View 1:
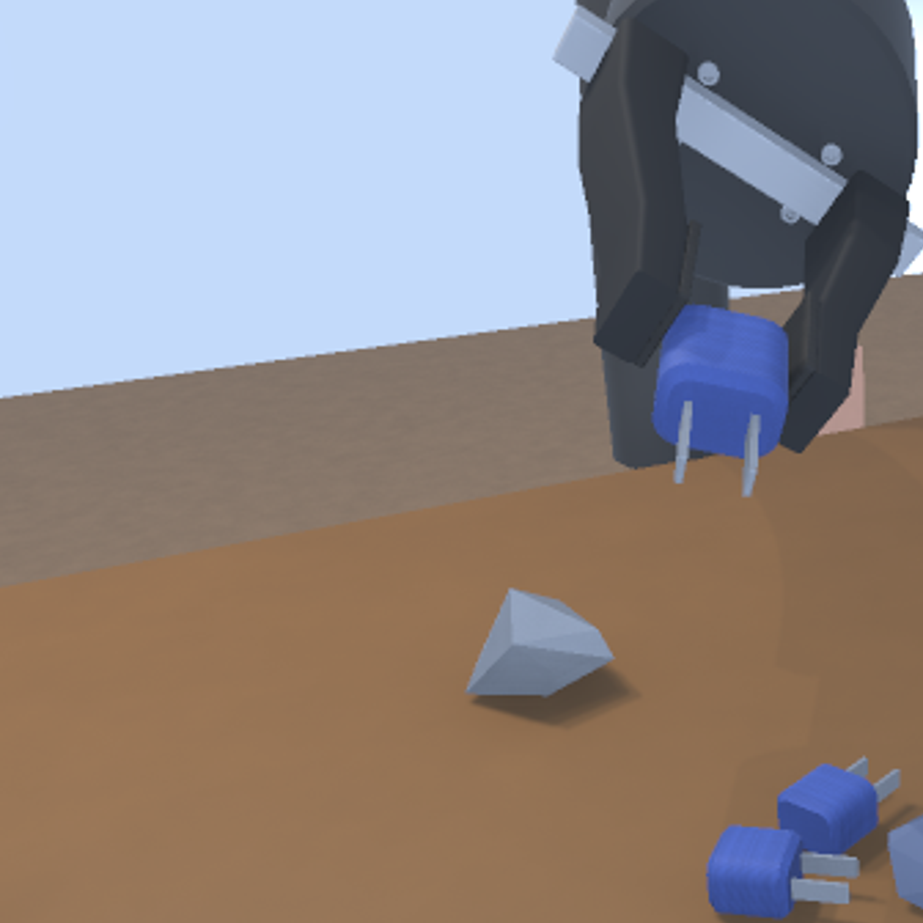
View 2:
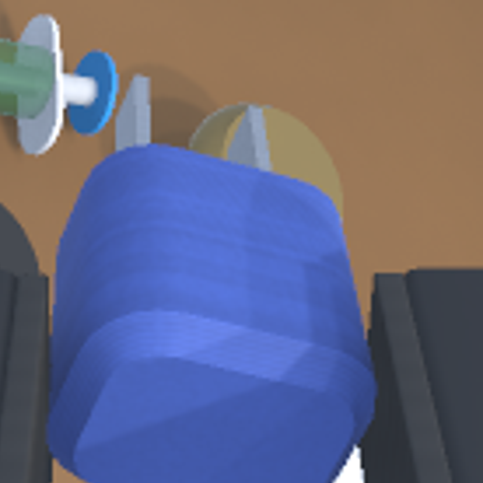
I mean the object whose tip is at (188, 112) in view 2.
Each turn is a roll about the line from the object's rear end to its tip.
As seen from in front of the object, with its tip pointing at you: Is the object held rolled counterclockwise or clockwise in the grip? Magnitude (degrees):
19.4° counterclockwise
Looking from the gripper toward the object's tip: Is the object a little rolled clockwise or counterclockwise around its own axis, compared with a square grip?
clockwise
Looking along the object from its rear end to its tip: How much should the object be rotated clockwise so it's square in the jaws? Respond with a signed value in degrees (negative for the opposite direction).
-19.4
